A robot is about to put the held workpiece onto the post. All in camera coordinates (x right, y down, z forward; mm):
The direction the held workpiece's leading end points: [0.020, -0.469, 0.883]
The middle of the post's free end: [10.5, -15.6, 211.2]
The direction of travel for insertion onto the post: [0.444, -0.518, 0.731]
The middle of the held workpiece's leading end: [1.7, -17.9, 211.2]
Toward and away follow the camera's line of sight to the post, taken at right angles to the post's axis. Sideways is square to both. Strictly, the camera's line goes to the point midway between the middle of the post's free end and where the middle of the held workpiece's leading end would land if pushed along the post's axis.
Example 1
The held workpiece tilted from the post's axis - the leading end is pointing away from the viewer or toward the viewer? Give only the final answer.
away
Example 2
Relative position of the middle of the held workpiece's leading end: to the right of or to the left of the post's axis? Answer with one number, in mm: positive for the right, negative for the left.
-8.0
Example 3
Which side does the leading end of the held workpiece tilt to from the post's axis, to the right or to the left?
left
